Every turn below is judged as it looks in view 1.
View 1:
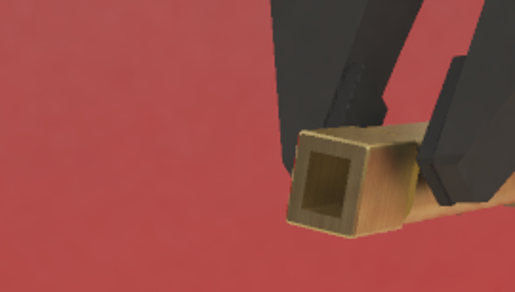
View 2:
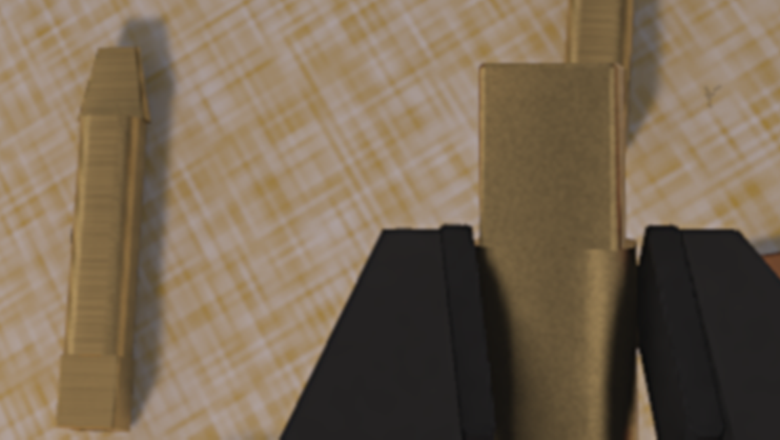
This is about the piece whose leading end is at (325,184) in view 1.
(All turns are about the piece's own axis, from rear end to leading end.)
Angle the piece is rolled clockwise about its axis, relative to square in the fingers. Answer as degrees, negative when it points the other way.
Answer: 13
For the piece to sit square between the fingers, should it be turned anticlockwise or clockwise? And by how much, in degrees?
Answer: Anticlockwise, 13°
